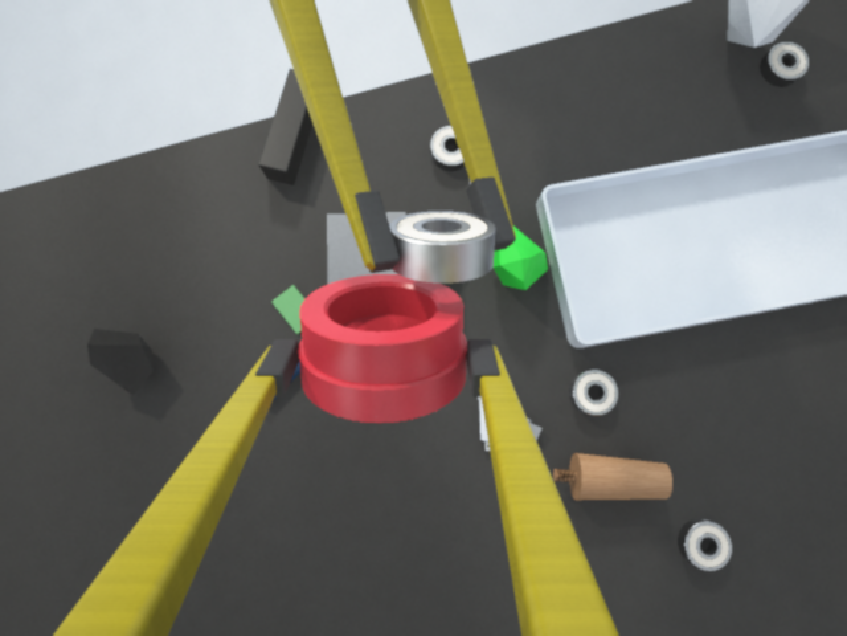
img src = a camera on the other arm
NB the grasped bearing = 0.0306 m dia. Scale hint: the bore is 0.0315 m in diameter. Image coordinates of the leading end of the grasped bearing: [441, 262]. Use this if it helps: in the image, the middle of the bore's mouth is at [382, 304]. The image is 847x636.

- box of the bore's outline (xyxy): [327, 283, 436, 329]
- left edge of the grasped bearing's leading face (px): [389, 262]
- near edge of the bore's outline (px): [379, 329]
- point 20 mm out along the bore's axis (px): [379, 238]
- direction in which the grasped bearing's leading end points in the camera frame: [0.00, 0.89, 0.45]
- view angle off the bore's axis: 65 degrees
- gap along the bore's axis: 10 mm
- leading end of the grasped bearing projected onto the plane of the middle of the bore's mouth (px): [440, 293]
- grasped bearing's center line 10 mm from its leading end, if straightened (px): [441, 229]
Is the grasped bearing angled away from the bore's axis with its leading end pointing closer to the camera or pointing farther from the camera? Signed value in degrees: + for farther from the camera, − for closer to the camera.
0
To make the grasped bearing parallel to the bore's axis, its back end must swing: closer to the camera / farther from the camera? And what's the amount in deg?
0 degrees
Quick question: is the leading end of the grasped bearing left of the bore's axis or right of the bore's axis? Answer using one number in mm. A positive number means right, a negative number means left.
17
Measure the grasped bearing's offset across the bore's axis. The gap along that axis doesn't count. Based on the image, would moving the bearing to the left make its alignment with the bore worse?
No
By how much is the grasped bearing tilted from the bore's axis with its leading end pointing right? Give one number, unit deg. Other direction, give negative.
0
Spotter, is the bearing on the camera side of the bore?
No
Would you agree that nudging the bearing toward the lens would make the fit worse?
No
